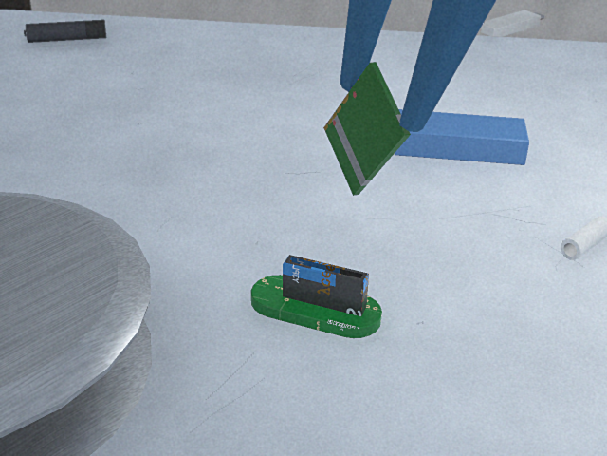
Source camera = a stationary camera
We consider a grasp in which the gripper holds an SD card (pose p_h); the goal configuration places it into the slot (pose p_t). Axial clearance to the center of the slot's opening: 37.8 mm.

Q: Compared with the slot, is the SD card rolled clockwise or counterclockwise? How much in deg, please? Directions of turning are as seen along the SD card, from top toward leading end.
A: clockwise, 41.4°

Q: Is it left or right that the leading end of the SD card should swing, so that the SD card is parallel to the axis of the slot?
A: right

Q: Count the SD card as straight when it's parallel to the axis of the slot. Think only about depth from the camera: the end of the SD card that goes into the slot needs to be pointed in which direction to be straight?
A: Toward the camera

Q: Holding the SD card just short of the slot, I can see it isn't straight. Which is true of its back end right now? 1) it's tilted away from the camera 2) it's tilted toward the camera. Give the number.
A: 2

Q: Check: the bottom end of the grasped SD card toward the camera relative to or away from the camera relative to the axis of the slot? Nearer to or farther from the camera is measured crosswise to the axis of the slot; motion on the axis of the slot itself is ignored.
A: away
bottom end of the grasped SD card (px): (340, 161)
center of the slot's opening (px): (325, 267)
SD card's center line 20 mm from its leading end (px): (370, 122)
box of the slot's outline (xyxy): [288, 257, 363, 278]
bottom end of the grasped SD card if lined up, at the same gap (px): (330, 164)
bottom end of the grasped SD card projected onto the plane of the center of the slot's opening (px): (335, 264)
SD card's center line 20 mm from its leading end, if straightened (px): (343, 99)
